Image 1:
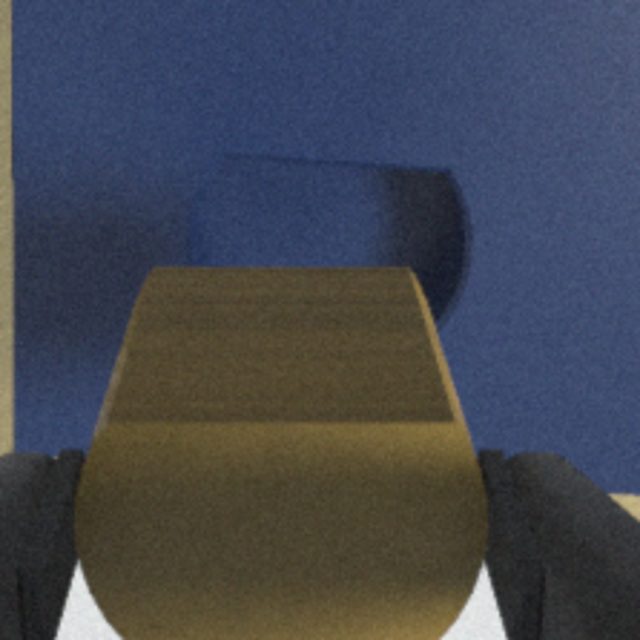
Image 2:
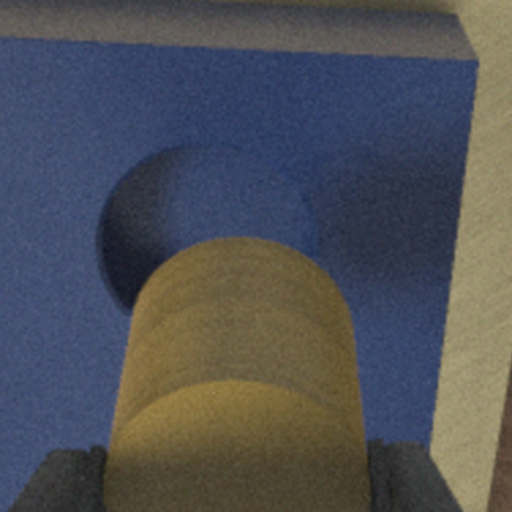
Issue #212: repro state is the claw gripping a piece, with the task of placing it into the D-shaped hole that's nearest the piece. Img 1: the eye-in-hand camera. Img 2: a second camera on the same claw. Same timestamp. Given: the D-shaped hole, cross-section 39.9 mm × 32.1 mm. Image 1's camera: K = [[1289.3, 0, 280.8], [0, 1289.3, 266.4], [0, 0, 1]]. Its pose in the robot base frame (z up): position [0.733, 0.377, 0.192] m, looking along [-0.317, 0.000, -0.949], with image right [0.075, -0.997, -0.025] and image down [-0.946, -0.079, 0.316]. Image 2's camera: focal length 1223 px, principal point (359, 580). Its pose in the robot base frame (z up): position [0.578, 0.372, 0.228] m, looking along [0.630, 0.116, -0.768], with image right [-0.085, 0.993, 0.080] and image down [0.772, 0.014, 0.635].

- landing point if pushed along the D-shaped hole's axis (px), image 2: (241, 247)
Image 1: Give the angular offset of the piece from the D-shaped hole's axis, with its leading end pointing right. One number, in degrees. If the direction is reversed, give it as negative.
-1
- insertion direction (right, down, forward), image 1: [0.02, -0.32, 0.95]
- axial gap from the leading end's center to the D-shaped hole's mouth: 36.1 mm
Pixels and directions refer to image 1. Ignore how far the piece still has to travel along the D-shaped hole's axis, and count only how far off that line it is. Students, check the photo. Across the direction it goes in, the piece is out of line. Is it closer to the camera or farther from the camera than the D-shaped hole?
Farther
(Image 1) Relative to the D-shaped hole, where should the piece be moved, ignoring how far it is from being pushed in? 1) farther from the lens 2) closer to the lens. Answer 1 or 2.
2
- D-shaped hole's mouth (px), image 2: (210, 254)
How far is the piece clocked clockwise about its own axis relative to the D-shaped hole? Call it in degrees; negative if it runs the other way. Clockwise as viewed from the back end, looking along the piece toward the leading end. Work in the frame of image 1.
-4
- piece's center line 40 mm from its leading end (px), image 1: (281, 516)
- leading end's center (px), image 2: (243, 342)
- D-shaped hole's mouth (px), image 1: (328, 248)
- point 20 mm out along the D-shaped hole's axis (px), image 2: (208, 303)
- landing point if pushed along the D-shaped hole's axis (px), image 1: (287, 255)
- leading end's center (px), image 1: (281, 349)
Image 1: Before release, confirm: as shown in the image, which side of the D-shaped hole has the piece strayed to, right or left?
Left
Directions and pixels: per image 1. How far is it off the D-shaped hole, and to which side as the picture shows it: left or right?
5.9 mm to the left
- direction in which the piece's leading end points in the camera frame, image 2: [-0.06, -0.64, 0.77]
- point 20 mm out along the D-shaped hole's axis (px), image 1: (329, 295)
